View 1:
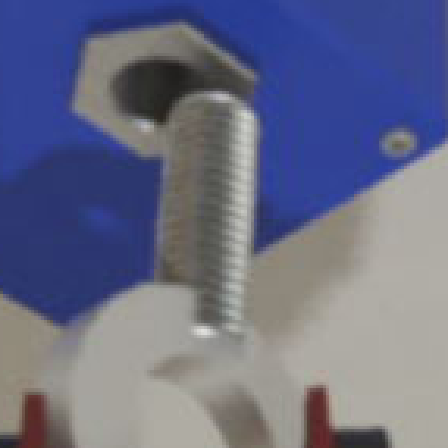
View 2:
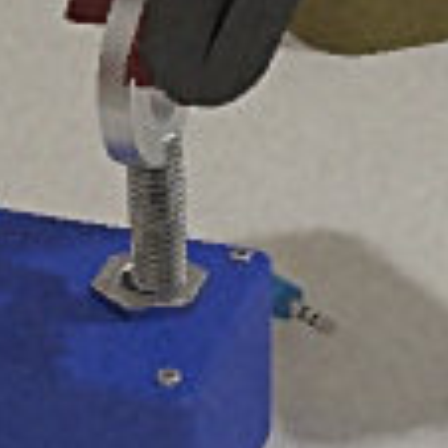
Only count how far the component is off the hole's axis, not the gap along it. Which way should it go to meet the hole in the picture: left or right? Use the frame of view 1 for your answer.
Left
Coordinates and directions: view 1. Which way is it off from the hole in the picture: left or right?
Right
